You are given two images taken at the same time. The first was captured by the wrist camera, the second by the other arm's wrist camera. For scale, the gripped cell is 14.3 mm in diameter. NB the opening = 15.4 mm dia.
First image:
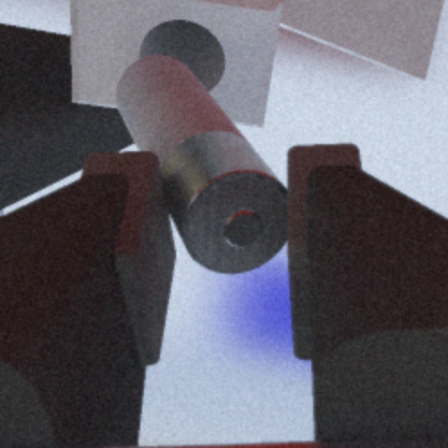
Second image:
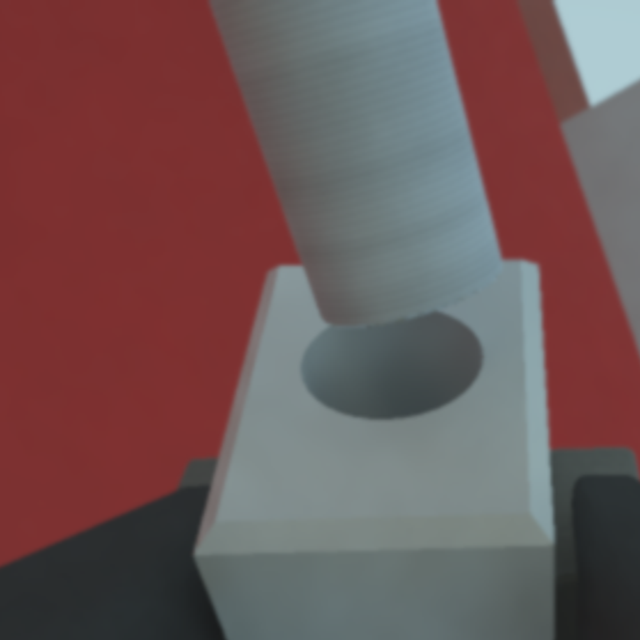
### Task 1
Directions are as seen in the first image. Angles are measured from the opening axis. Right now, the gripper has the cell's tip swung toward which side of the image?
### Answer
Left
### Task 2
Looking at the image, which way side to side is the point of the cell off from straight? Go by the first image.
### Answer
Left
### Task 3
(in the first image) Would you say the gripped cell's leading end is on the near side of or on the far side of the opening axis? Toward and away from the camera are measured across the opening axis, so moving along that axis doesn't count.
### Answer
far side
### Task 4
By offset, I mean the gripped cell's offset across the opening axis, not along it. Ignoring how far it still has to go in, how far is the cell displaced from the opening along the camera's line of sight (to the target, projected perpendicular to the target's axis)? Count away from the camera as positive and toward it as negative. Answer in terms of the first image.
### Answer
+3.2 mm
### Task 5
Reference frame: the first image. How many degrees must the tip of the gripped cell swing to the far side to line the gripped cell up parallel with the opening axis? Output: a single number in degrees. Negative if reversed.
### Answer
-15
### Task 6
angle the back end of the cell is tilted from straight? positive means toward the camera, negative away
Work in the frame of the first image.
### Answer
+15°
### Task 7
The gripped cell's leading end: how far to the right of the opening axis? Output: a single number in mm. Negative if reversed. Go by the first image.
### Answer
-2.8
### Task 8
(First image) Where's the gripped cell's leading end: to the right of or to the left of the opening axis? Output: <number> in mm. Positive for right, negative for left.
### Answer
-2.8
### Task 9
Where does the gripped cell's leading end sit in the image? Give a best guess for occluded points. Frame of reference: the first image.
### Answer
[157, 94]
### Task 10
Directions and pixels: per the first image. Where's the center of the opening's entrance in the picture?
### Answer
[182, 60]
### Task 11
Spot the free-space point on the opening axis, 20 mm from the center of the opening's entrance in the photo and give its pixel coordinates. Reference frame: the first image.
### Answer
[169, 118]
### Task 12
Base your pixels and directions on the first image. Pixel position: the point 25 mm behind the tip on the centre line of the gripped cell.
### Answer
[191, 148]
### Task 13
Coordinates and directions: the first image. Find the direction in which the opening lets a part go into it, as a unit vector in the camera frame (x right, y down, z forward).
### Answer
[-0.02, -0.64, 0.77]
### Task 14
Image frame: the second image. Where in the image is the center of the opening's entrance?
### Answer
[392, 359]
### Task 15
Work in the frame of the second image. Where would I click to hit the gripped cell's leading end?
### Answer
[413, 294]
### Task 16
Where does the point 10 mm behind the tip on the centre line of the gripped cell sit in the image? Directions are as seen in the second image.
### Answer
[371, 158]
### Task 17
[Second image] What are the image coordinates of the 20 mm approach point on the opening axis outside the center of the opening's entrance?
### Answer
[359, 127]
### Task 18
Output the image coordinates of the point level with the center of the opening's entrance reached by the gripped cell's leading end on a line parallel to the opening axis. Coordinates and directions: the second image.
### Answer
[423, 383]
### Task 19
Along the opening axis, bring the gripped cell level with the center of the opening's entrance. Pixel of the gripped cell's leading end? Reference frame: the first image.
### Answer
[163, 71]
